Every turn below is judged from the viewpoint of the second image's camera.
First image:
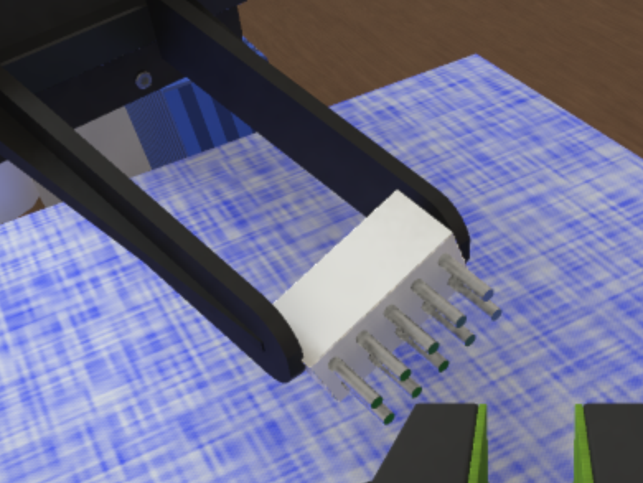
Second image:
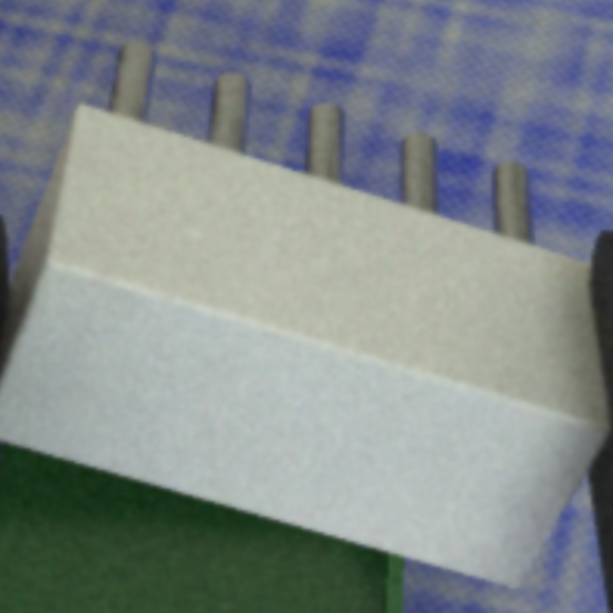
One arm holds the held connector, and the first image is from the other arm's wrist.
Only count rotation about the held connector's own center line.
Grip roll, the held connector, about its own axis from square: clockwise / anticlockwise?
clockwise
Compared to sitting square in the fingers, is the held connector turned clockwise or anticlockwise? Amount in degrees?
clockwise, 18°
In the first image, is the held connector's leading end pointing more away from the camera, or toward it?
toward
